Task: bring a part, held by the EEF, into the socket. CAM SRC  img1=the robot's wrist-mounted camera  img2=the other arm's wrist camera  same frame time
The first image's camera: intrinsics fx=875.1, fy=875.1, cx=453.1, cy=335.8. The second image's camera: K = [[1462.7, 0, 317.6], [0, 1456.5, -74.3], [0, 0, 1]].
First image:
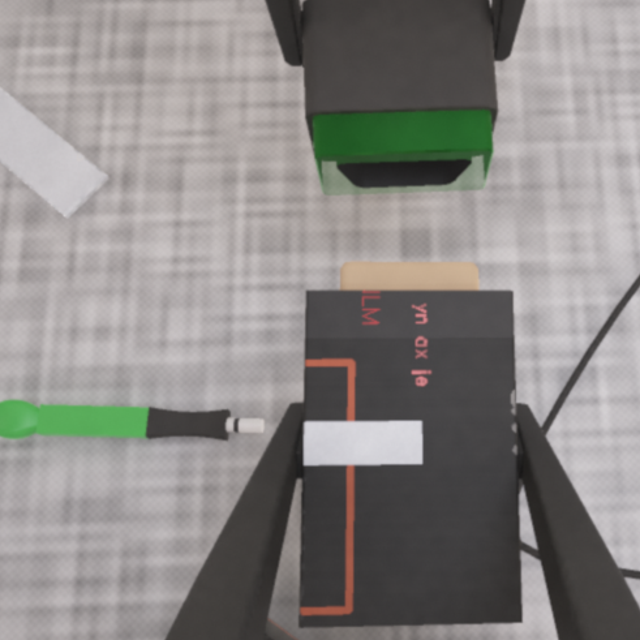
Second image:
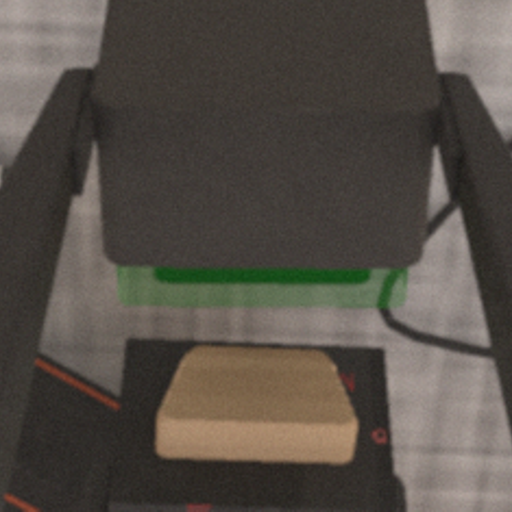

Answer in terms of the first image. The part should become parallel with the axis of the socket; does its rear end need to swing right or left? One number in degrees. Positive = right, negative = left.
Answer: 3
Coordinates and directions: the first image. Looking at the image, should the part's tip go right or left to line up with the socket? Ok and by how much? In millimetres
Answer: 0 mm
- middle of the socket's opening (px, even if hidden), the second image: [262, 244]
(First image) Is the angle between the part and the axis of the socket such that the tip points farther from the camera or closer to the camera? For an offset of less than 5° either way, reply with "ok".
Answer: ok
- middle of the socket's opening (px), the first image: [404, 174]
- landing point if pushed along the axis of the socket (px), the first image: [403, 166]
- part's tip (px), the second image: [258, 384]
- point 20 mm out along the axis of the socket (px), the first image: [409, 269]
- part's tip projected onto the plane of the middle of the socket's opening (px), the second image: [261, 269]
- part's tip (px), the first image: [409, 270]
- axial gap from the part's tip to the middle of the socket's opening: 21 mm
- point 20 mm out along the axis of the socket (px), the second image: [260, 350]
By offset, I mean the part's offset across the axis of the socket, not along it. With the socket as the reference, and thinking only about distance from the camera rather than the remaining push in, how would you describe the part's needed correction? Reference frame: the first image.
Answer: Further from the camera
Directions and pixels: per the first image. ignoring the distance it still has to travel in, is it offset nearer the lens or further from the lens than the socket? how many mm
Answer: nearer the lens, 4 mm
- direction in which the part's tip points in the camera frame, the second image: [0.09, -0.83, -0.55]
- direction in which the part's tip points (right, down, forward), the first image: [-0.01, -0.98, 0.20]
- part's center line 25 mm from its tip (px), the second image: [247, 500]
